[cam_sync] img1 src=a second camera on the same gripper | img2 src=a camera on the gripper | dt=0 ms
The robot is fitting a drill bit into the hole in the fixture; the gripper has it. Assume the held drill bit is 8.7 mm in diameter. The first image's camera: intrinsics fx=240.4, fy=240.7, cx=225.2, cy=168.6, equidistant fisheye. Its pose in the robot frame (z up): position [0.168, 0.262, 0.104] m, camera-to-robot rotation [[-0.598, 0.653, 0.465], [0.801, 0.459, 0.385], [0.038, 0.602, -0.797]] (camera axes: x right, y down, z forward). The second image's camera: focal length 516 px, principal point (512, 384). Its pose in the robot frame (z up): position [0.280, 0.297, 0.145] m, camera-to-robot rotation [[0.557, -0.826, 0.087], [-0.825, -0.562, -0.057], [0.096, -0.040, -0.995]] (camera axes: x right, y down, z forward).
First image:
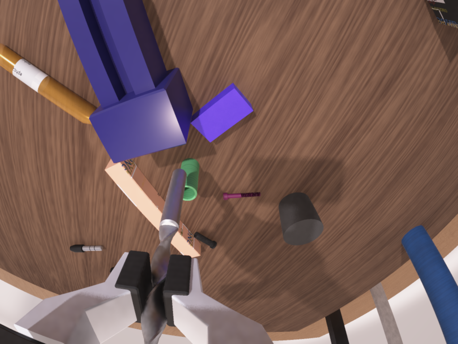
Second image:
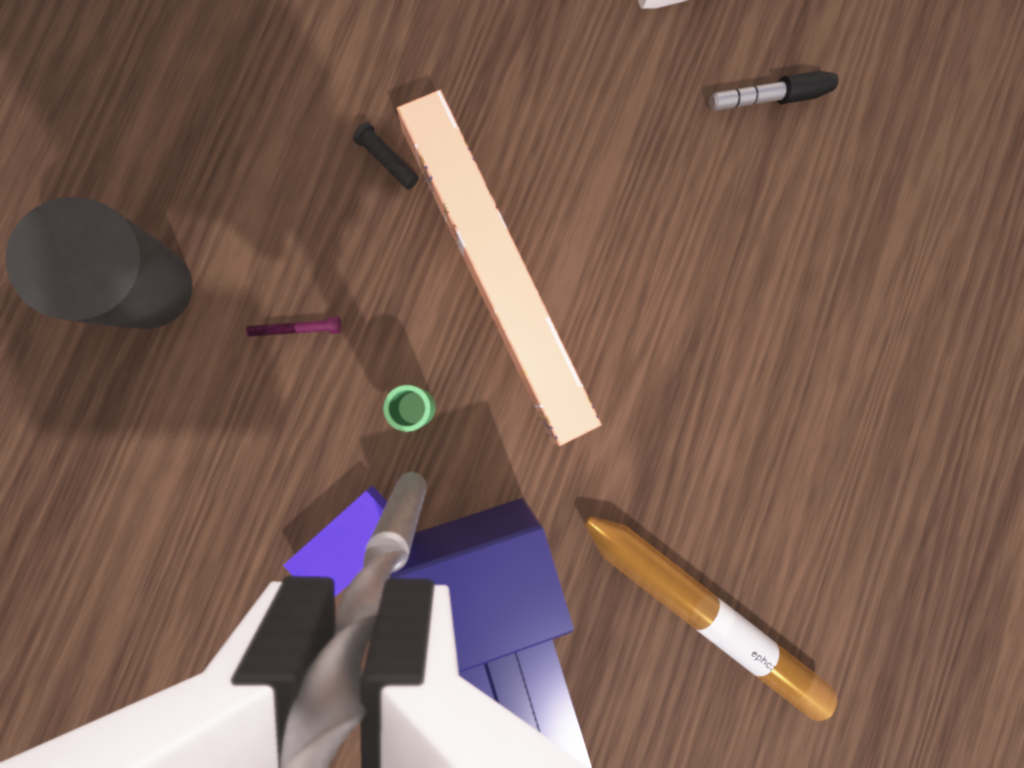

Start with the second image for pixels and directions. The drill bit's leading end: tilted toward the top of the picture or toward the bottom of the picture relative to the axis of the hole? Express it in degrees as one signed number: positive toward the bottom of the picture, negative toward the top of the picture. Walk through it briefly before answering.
Leading end at (411, 485)
50 mm back along its center line: (383, 561)
If it were straight, that would be at (386, 526)
The difference has a component of 36.1 px toward the bottom of the picture
At about 5.21 px/mm, that's 36.1 / 5.21 = 6.9 mm
Its tail end leans asin(6.9 / 50) = 8° that way, so its leading end points toward the top of the picture
Final answer: -8
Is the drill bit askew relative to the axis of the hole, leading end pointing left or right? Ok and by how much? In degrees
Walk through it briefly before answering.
Leading end at (411, 485)
50 mm back along its center line: (383, 561)
If it were straight, that would be at (386, 526)
The difference has a component of 3.1 px left
At about 5.25 px/mm, that's 3.1 / 5.25 = 0.6 mm
Its tail end leans asin(0.6 / 50) = 1° that way, so its leading end points right
Final answer: Right, 1°
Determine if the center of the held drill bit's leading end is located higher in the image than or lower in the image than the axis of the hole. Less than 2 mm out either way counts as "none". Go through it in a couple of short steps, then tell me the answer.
Leading end at (411, 485), hole at (407, 408)
Gap along the axis ≈ 7.6 mm
Pushed straight in, it lands at (414, 481)
Its miss has a component of 73.7 px toward the bottom of the picture
Scale that way ≈ 3.28 px/mm
Offset = 73.7 / 3.28 = 22.5 mm
Final answer: Lower
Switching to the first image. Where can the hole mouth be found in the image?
(186, 193)
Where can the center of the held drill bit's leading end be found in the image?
(179, 174)
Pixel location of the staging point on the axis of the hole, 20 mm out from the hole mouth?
(184, 215)
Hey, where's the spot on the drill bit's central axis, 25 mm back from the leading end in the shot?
(174, 199)
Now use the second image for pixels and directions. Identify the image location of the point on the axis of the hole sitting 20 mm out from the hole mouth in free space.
(399, 408)
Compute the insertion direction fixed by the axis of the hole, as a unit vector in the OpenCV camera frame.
[-0.10, 0.04, 0.99]
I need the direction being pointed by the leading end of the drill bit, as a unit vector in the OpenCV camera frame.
[-0.08, -0.10, 0.99]
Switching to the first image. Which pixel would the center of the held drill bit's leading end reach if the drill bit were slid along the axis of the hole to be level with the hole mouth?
(181, 166)
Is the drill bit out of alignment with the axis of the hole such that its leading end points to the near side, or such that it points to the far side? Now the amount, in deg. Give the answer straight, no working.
Far side, 8°
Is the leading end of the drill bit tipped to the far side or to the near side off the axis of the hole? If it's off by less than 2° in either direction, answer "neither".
Far side
